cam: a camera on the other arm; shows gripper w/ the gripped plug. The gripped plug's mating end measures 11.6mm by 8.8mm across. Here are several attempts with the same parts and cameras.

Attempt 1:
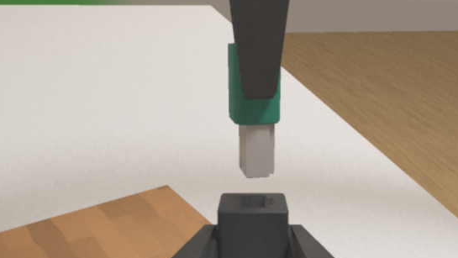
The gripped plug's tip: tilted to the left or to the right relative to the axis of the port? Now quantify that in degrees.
0 degrees
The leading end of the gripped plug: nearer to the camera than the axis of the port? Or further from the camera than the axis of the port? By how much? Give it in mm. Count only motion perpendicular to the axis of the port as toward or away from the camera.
4.2 mm further
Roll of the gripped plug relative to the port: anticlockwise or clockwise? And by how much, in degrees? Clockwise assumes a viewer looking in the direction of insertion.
11 degrees anticlockwise
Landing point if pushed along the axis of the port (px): (253, 197)

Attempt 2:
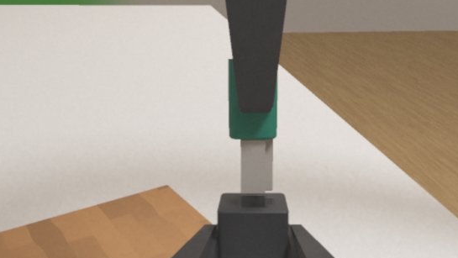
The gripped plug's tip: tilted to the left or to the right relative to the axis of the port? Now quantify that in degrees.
0 degrees
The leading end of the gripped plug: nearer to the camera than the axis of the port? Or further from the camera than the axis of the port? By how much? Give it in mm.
0.0 mm
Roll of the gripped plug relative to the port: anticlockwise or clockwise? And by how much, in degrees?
0 degrees
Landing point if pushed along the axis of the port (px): (252, 201)

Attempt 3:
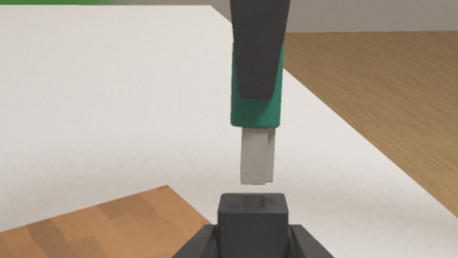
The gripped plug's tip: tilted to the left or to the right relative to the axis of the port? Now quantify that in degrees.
2 degrees left
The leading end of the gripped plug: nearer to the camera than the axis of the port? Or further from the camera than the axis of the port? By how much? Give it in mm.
4.1 mm nearer
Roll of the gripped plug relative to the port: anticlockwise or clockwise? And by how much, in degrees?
2 degrees anticlockwise
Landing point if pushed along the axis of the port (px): (252, 205)

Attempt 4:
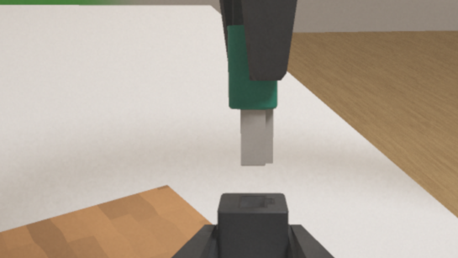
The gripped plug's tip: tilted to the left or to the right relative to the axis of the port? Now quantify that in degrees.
0 degrees
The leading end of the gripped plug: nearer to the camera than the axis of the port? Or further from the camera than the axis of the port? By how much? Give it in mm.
0.0 mm
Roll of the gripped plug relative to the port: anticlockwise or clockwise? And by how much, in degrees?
0 degrees
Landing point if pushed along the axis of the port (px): (253, 201)

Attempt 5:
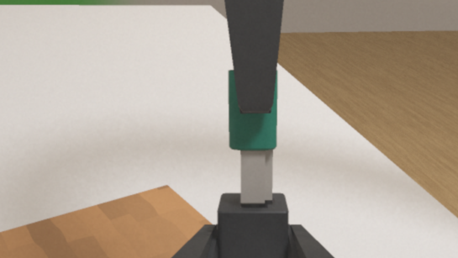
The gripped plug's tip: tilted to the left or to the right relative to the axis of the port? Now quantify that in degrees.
0 degrees
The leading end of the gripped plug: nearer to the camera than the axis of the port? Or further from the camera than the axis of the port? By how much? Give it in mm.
0.0 mm
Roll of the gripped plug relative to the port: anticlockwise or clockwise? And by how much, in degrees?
0 degrees
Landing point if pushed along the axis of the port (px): (252, 201)

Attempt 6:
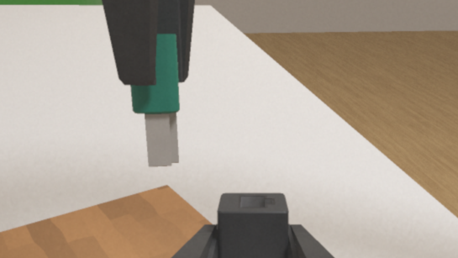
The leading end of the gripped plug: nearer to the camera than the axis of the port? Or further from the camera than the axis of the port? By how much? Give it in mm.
9.7 mm further
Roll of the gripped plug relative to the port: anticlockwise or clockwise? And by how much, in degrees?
11 degrees anticlockwise
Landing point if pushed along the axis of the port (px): (162, 195)
